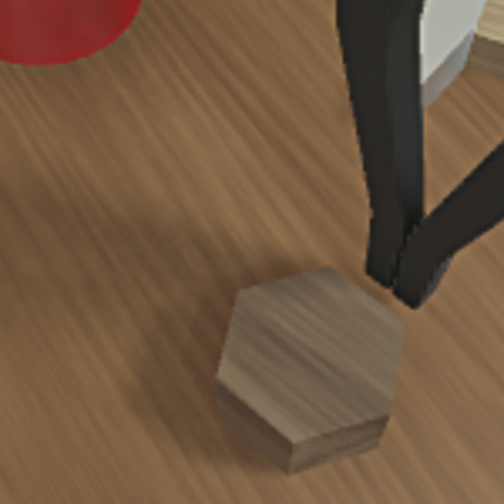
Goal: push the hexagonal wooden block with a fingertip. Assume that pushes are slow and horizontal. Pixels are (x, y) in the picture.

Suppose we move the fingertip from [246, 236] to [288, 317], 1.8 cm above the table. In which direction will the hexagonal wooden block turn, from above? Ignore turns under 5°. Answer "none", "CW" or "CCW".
none
